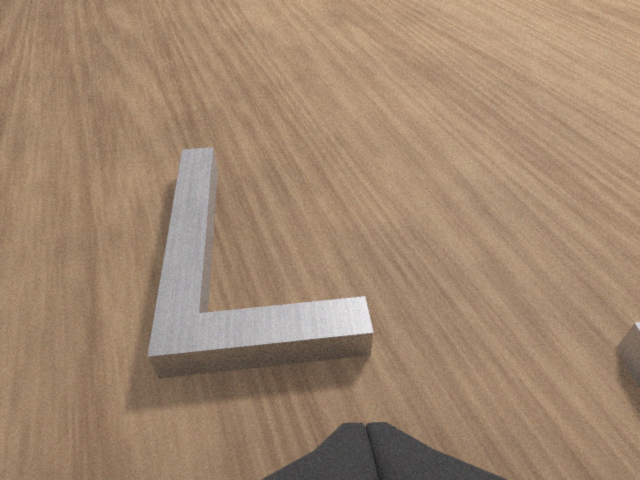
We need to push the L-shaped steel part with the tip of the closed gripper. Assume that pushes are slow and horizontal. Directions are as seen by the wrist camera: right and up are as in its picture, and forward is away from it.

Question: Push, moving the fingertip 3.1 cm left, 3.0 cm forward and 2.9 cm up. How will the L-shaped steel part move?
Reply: It slides along with almost no turn.

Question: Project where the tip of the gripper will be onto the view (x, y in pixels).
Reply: (265, 322)

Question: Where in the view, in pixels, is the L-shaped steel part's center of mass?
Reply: (218, 268)
